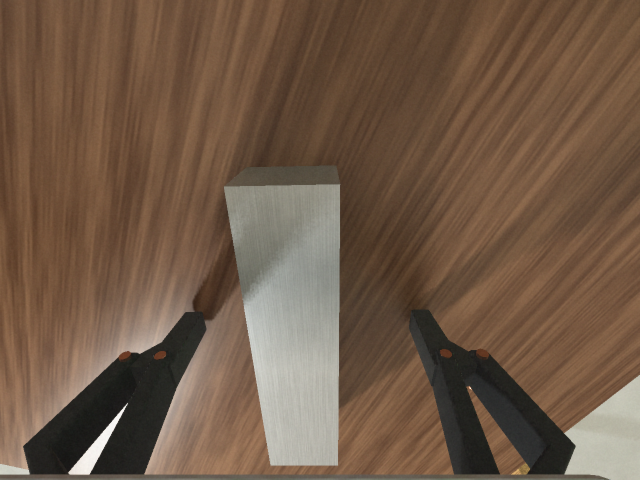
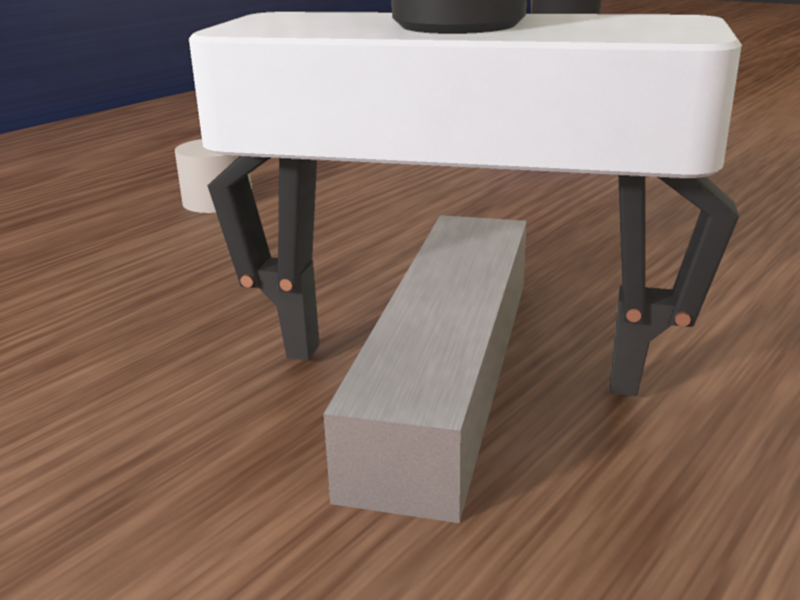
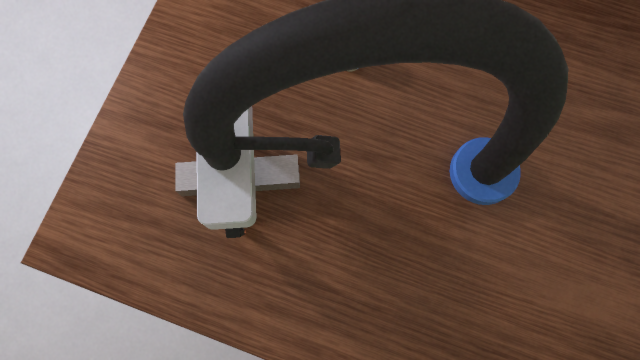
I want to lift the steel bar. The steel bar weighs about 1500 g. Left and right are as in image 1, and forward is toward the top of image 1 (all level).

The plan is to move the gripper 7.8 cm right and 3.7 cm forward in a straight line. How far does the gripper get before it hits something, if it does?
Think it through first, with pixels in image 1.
Path of the gripper's tip: [306, 320] to [469, 259]
Height above the table: 0.3 cm to 0.3 cm
After 3.6 cm, a finger hits the steel bar at [260, 288].
Answer: About 3.6 cm
